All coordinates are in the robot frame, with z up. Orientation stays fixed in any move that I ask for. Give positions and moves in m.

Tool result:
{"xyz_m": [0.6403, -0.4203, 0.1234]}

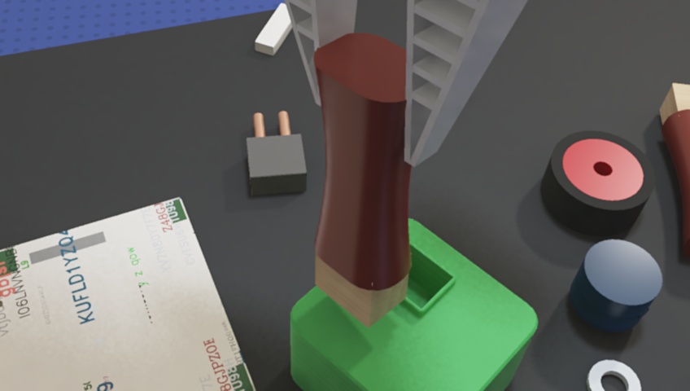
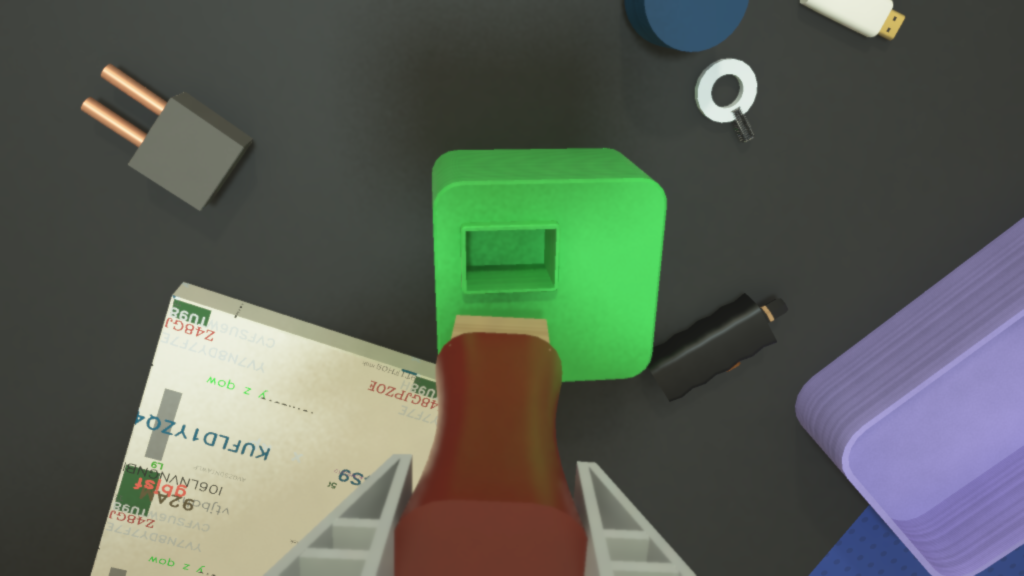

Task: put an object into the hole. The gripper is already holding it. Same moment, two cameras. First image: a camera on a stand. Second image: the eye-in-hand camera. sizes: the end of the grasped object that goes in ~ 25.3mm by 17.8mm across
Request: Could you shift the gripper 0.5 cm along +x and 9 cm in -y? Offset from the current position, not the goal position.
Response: [0.0050, -0.0900, 0.0000]
